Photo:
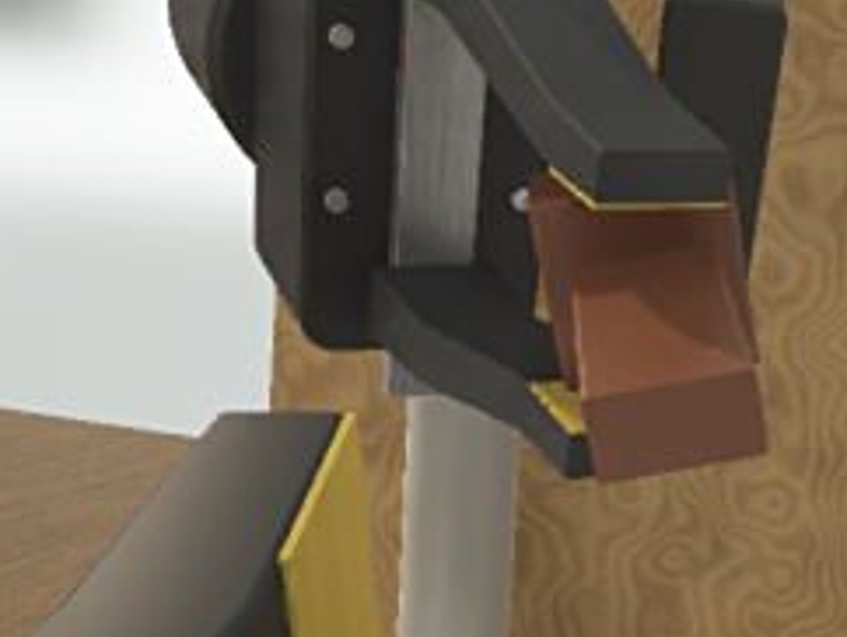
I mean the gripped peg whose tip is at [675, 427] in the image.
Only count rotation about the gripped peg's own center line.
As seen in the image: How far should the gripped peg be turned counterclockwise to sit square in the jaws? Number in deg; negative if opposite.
-16
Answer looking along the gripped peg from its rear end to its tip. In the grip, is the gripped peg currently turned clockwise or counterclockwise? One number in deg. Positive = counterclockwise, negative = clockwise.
-16
